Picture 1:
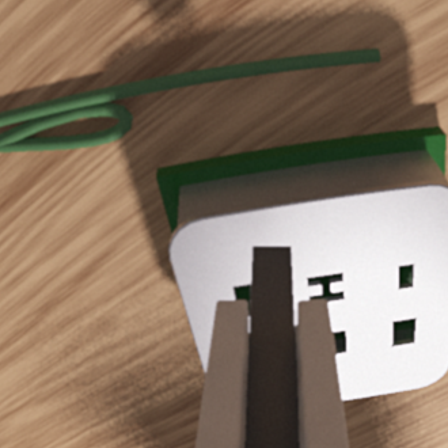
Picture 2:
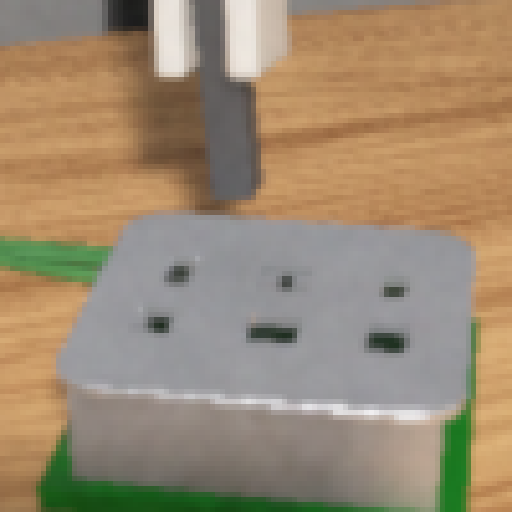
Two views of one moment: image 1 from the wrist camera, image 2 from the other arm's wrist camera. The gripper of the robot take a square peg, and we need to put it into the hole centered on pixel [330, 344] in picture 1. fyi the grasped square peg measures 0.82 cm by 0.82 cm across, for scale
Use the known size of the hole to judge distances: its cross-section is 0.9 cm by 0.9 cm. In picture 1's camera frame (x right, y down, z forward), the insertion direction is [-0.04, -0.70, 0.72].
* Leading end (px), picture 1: [272, 260]
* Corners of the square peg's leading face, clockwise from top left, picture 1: [251, 244], [291, 244], [291, 275], [253, 275]
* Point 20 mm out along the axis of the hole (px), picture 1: [343, 402]
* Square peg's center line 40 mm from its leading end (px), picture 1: [272, 413]
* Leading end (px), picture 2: [238, 191]
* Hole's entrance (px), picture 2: [272, 328]
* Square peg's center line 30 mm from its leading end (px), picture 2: [223, 44]
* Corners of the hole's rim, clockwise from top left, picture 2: [250, 314], [301, 318], [294, 343], [242, 339]
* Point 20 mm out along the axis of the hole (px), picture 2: [273, 224]
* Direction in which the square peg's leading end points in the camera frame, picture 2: [0.10, 0.90, 0.42]
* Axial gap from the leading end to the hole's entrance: 8.8 mm
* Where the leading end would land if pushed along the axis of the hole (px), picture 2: [238, 232]
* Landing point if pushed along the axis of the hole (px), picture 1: [268, 236]
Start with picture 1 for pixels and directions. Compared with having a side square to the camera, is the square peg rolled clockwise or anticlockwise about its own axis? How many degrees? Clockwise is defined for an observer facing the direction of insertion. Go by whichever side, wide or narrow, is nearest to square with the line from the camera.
0 degrees
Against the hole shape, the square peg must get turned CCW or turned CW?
CCW
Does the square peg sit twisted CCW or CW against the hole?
It sits twisted 7° CW.
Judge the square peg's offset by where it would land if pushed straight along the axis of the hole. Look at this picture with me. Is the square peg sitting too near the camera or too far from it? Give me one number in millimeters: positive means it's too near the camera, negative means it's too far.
+37.2 mm
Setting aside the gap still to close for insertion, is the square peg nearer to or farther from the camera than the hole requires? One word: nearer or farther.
nearer
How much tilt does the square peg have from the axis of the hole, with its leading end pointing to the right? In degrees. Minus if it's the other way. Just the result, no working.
5
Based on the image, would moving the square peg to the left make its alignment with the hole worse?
Yes
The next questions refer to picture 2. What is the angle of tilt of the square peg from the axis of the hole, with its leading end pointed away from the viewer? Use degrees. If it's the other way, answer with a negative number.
0
